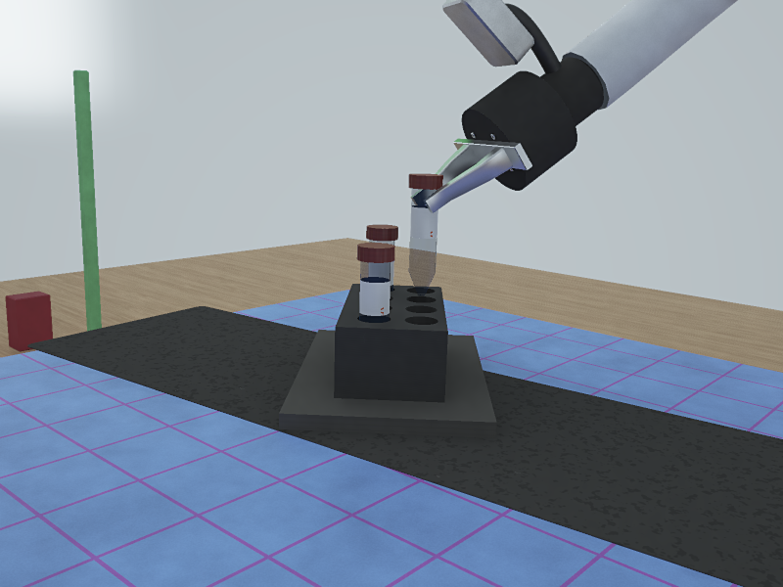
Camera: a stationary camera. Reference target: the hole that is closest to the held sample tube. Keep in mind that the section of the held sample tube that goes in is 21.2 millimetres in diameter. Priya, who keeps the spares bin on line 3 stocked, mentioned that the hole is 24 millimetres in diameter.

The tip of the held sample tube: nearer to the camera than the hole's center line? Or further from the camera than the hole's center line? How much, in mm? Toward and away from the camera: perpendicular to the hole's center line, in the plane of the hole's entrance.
Unclear from this view: somewhere between 3 mm nearer and 13 mm further. A closer look or another angle would help.
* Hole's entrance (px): (421, 299)
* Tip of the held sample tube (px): (421, 295)
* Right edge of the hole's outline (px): (436, 300)
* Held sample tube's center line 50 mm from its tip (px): (423, 232)
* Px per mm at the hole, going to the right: 1.3
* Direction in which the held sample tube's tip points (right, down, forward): [-0.03, 0.98, 0.22]
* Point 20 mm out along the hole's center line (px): (422, 274)
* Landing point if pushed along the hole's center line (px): (421, 299)
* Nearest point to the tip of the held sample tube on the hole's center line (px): (421, 295)
